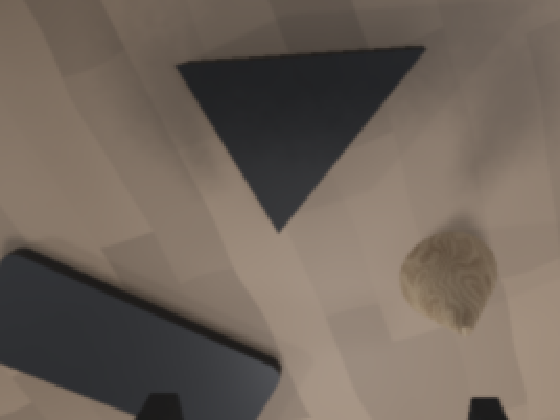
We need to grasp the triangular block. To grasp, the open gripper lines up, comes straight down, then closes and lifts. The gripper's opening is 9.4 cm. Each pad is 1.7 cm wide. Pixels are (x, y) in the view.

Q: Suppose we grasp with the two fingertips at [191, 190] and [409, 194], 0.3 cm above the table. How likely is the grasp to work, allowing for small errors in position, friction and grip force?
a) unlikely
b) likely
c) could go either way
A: c
